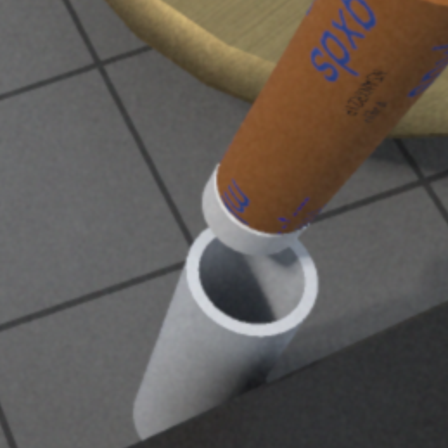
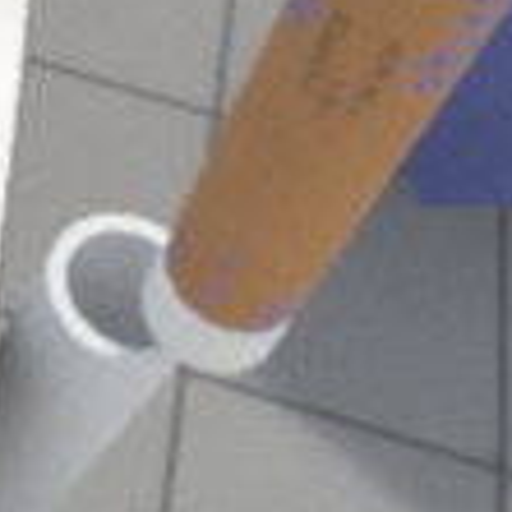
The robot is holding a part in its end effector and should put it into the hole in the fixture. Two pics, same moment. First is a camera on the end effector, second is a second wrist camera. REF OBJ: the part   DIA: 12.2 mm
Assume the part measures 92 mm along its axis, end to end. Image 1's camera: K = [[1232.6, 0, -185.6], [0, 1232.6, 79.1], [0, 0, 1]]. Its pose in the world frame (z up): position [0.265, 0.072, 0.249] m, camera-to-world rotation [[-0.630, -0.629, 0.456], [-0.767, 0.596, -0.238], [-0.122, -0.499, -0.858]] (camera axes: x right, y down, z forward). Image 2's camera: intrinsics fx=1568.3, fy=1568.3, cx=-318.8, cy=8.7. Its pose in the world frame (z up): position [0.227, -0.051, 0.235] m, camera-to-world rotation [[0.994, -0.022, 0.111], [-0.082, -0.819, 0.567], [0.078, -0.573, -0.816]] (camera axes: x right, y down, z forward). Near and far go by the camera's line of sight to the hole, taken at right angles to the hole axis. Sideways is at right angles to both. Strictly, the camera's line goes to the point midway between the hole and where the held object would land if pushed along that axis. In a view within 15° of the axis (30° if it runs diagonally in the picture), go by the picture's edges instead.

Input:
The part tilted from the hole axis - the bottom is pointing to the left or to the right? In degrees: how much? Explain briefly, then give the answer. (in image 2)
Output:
Bottom at (207, 314)
30 mm back along its center line: (306, 145)
If it were straight, that would be at (344, 153)
The difference has a component of 34.4 px to the left
At about 13.93 px/mm, that's 34.4 / 13.93 = 2.5 mm
Its upper end leans asin(2.5 / 30) = 5° that way, so its bottom points to the right
=> 5 degrees right
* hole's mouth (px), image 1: (251, 275)
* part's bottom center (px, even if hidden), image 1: (251, 210)
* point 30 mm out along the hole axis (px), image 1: (304, 168)
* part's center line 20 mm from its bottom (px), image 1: (294, 149)
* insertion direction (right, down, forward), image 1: [0.12, 0.50, 0.86]
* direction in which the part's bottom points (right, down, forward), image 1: [0.08, 0.42, 0.90]
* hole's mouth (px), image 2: (128, 287)
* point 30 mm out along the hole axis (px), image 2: (245, 127)
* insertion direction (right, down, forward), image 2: [-0.08, 0.57, 0.82]
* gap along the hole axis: 4.0 mm
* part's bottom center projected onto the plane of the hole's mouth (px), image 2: (192, 332)
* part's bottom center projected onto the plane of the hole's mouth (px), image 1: (245, 223)

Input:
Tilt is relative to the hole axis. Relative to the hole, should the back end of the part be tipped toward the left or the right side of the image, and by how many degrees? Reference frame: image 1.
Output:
Toward the left side, 4 degrees

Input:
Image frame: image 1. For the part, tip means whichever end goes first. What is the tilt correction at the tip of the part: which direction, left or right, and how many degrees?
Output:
Right, 4°

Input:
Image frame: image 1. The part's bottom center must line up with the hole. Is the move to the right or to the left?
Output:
right
